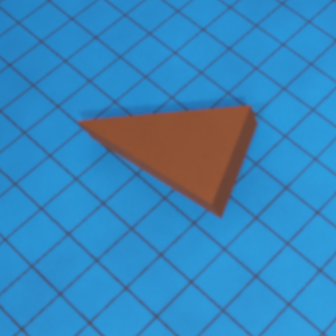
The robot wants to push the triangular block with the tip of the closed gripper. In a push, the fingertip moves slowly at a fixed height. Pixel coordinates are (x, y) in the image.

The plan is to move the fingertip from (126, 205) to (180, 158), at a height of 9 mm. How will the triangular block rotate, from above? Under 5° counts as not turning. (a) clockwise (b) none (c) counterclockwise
b
